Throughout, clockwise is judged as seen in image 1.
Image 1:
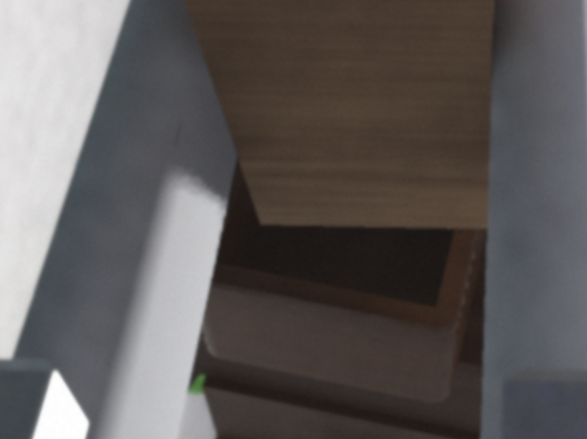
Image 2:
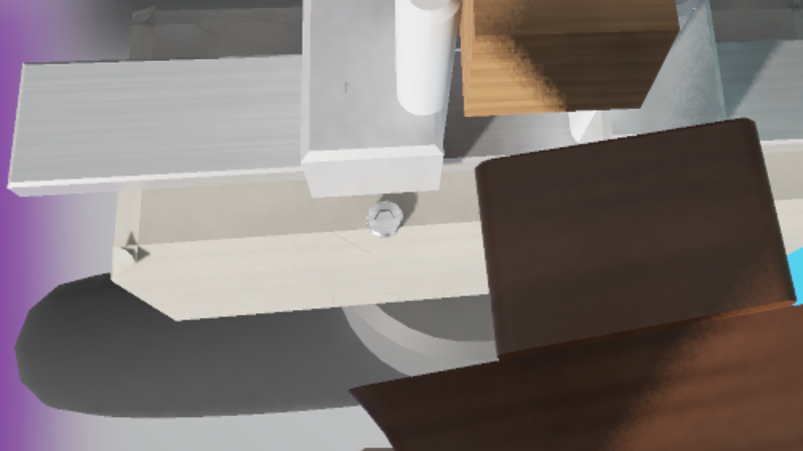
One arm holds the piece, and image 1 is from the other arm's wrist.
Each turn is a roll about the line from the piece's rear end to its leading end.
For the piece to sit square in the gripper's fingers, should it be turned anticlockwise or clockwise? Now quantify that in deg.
clockwise, 2°
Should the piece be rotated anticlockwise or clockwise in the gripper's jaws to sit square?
clockwise
